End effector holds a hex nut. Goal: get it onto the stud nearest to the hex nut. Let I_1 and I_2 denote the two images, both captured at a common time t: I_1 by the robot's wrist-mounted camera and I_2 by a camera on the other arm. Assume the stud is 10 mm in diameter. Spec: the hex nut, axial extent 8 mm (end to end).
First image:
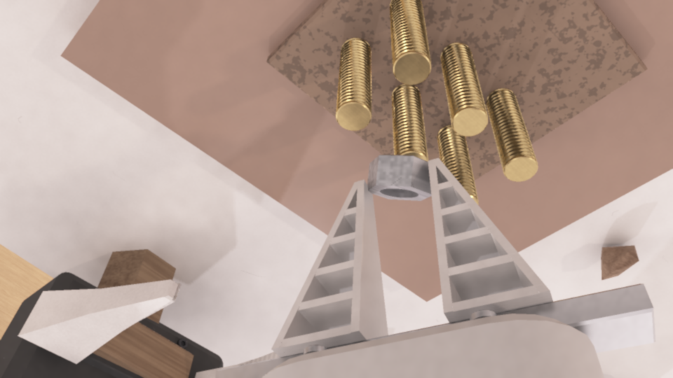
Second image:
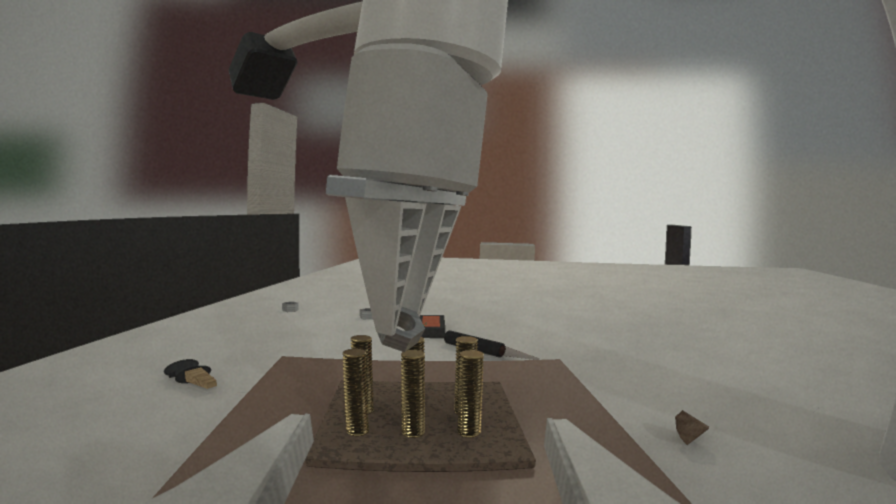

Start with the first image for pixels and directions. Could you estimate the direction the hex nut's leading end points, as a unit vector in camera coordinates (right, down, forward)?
[0.12, -0.97, 0.22]

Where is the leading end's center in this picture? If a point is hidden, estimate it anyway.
(402,163)

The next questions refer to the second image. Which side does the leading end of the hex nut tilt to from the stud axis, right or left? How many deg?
left, 18°

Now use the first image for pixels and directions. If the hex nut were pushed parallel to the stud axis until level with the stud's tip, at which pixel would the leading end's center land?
(401,147)

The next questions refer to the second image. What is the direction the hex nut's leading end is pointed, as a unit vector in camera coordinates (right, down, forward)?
[-0.37, 0.77, 0.52]

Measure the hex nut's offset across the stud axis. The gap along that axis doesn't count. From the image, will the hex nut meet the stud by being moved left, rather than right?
No

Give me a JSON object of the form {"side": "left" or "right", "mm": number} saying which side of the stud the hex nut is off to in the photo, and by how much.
{"side": "left", "mm": 7}

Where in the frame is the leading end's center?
(396,335)

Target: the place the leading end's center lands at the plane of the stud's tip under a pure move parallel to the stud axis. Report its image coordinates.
(396,351)

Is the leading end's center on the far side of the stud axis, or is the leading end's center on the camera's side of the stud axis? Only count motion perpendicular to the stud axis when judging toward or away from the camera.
far side

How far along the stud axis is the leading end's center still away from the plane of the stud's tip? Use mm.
7 mm

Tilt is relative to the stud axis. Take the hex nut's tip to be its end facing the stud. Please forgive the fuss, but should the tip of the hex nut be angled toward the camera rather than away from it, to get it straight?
Yes

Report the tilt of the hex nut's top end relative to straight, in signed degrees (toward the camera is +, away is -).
+30°

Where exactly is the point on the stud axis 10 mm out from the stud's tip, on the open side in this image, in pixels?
(413,329)

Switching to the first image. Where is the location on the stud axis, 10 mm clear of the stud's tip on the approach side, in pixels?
(413,187)

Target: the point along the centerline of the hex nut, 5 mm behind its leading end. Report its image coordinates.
(400,180)

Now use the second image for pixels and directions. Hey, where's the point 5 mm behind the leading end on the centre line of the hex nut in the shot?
(400,326)

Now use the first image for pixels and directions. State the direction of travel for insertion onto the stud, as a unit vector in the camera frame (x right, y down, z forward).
[0.04, -0.68, 0.74]

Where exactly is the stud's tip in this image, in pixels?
(411,164)

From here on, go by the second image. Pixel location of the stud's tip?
(412,353)

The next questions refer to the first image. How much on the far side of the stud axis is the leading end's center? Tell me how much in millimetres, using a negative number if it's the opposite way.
-7

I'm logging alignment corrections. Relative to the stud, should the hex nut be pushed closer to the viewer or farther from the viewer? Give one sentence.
It should be pushed farther from the viewer.
